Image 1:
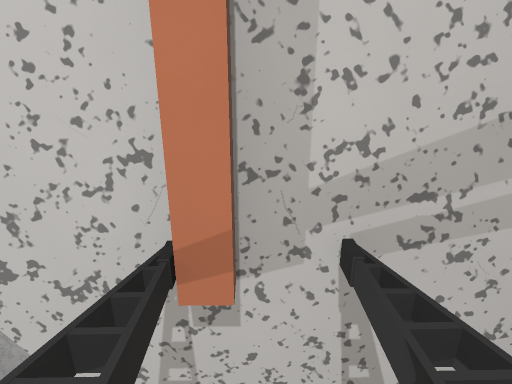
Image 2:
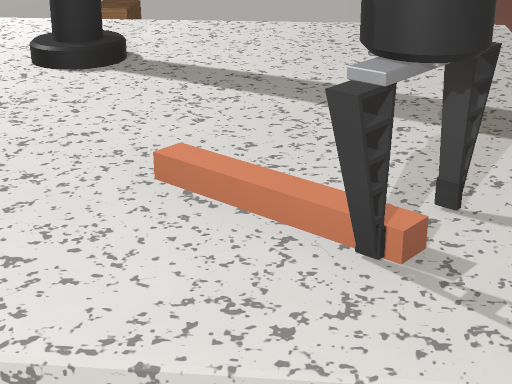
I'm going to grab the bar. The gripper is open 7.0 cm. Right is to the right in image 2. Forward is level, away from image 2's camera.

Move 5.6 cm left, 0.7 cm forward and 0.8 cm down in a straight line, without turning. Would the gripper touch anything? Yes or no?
Yes
